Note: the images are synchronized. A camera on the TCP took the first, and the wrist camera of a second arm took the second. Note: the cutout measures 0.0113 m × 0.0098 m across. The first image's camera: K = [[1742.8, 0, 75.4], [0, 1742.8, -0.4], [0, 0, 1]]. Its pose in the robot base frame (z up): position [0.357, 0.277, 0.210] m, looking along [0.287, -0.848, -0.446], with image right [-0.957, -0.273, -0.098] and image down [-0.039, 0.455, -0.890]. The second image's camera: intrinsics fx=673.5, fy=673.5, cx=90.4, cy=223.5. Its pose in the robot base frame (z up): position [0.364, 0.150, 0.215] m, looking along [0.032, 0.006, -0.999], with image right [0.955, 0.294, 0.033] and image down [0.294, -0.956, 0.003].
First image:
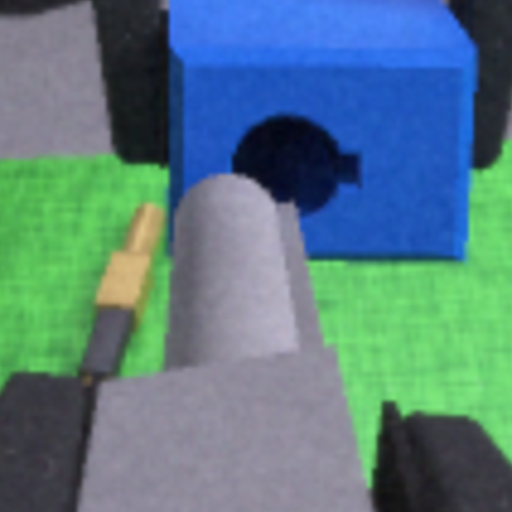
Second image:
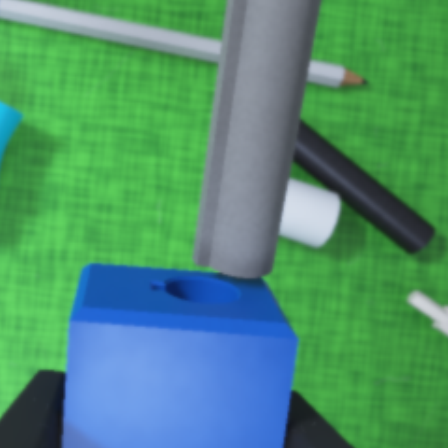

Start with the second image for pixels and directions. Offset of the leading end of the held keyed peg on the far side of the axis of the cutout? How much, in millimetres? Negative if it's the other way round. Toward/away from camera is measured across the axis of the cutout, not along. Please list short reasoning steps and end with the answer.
The second image: tip at x=238, y=263, cutout at x=201, y=289
The first image: tip at x=227, y=226, cutout at x=285, y=170
Let g be the gap along the axis, d the offset away from the second image's camera, and s the offset to the right in the second image
s ≈ 4.5 mm
In the second image it looks 4.1 mm out along the axis: 0.94 g + 0.33 d - 0.01 s = 4.1
In the first image it looks 3.9 mm out along the axis: 0.31 g + 0.89 d - 0.34 s = 3.9
Solving: g = 2.6 mm, d = 5.2 mm
Answer: +5.2
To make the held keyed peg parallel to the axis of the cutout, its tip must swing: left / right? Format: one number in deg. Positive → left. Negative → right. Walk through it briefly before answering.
Tip at x=238, y=263
30 mm back along its center line: x=273, y=41
If it were straight, that would be at x=264, y=40
The difference has a component of 8.7 px right
At about 8.16 px/mm, that's 8.7 / 8.16 = 1.1 mm
Its back end leans asin(1.1 / 30) = 2° that way, so its tip points left
Answer: -2
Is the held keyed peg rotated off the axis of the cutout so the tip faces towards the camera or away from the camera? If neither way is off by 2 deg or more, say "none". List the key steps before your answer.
If it were straight, the held keyed peg would be seen about 73° from end-on
It's seen about 68° from end-on
Its back end leans 73 - 68 = 5° towards the camera, so its tip points away from the camera
Answer: away
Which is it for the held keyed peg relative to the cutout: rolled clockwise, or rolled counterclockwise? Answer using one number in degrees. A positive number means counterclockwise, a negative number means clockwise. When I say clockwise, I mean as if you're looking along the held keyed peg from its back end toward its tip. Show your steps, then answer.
Across its tip, its midline runs from x=199, y=262 to x=275, y=264
Matched to the cutout, that would run from x=198, y=259 to x=277, y=267
So it's rolled about 11° counterclockwise
Answer: +11
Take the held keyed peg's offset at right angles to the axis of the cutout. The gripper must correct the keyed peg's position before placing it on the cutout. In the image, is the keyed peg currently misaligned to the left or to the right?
To the right
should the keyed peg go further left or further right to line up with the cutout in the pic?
further left
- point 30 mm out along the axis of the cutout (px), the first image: x=311, y=296
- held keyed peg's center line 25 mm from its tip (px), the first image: x=230, y=308
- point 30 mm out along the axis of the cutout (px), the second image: x=225, y=59
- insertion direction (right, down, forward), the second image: [-0.06, 0.97, 0.25]
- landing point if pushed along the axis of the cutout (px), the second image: x=236, y=281
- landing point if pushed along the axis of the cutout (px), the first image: x=226, y=216
